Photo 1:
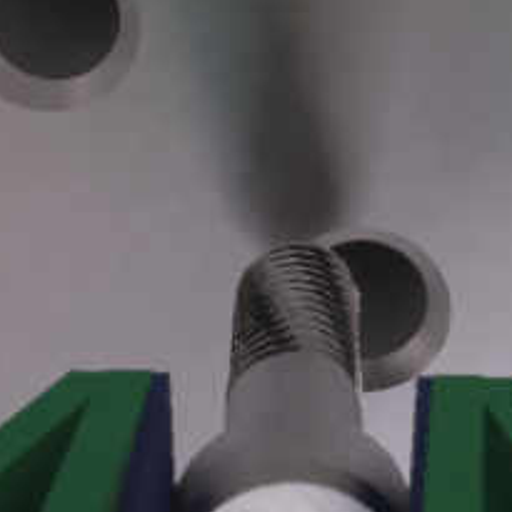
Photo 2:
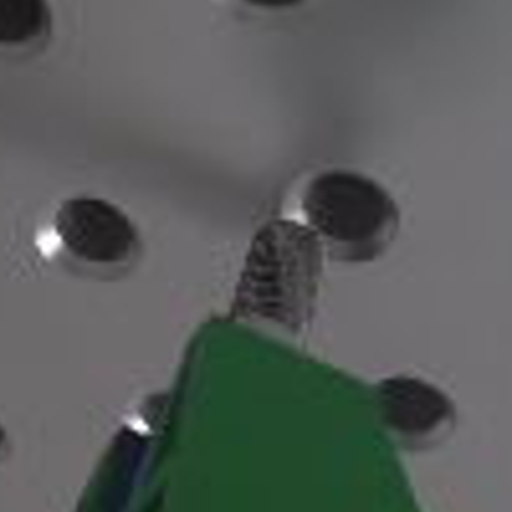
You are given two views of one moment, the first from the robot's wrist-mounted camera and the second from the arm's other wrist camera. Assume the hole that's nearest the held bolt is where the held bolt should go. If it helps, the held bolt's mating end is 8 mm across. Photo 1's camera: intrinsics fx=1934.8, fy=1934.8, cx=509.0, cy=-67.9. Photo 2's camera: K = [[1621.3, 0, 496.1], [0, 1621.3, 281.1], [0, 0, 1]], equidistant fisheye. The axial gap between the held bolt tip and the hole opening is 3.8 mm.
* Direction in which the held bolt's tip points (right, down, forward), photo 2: [0.07, -0.59, 0.80]
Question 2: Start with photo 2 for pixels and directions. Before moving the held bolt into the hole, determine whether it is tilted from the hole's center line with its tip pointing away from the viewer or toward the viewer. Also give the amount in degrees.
Away, 5.1°
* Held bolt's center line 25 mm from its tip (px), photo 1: (292,499)
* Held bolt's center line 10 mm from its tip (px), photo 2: (272,311)
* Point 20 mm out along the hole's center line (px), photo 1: (337,465)
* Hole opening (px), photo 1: (361,310)
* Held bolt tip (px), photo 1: (296,295)
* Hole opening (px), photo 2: (340,217)
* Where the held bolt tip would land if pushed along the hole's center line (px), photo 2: (297,226)
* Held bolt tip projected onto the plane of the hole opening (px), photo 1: (302,270)
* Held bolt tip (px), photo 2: (290,250)
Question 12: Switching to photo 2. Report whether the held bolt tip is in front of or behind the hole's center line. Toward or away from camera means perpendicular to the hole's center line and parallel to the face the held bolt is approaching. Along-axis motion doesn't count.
Behind
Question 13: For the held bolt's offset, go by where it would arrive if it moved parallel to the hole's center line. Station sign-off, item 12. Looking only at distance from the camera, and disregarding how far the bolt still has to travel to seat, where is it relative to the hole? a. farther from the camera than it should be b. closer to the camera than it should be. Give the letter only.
a
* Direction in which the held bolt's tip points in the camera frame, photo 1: [-0.10, -0.25, 0.96]
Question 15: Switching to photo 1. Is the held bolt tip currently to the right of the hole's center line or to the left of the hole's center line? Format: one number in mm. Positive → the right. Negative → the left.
-4.4
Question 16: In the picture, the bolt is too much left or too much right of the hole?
Too much left
